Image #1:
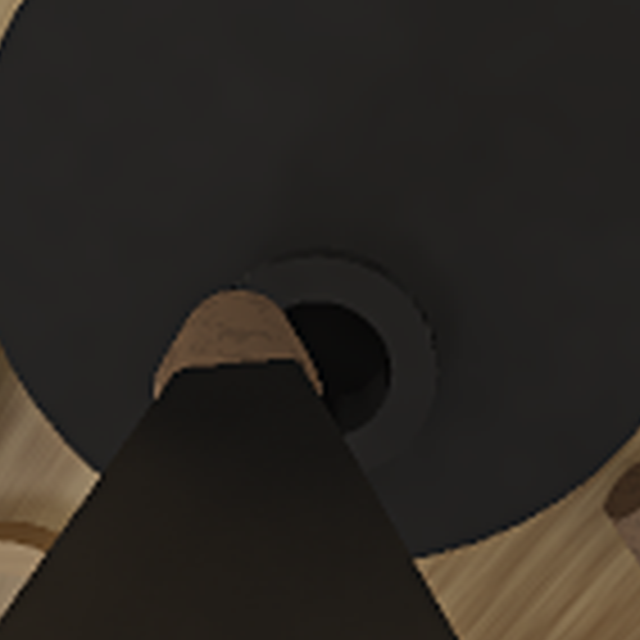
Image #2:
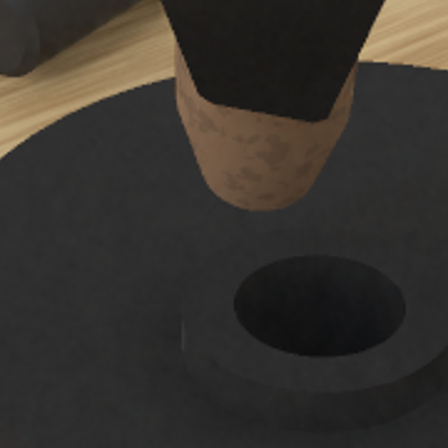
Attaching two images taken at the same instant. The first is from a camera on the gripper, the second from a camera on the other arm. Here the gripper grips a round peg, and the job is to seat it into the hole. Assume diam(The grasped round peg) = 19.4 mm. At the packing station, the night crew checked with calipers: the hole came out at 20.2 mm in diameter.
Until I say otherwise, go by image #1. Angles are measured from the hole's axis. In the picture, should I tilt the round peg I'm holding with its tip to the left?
No
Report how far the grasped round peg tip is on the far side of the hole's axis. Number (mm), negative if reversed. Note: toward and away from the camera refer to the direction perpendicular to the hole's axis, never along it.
-5.4
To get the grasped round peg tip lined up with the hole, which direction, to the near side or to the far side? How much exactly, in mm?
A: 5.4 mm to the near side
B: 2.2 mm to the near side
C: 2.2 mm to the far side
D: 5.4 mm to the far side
D
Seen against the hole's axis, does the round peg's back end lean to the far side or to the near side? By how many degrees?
14.4 degrees to the far side
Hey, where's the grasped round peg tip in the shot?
(237, 335)
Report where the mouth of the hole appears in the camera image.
(318, 370)
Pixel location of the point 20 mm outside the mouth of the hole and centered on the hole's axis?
(307, 425)
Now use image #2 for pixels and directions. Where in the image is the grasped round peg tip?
(258, 165)
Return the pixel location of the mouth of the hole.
(320, 304)
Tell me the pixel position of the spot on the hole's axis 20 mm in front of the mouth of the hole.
(324, 155)
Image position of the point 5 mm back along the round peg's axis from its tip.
(260, 136)
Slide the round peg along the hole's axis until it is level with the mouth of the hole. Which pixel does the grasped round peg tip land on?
(258, 252)
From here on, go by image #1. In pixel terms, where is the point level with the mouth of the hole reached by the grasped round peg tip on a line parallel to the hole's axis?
(250, 309)
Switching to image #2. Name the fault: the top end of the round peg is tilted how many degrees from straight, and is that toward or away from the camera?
18.5 degrees toward the camera
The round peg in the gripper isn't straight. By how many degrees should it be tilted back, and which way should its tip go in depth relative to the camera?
18.5°, tip toward the camera
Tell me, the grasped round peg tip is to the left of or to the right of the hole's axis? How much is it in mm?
7.4 mm left
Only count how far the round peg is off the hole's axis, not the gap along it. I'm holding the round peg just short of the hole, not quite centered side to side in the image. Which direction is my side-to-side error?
Leftward.
